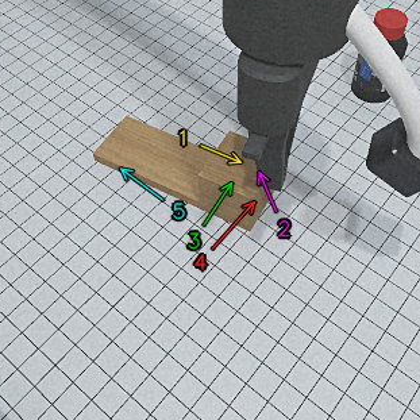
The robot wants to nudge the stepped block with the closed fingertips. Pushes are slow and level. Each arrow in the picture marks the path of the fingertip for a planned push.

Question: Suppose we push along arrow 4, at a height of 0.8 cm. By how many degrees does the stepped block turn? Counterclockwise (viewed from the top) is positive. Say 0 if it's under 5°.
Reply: 24
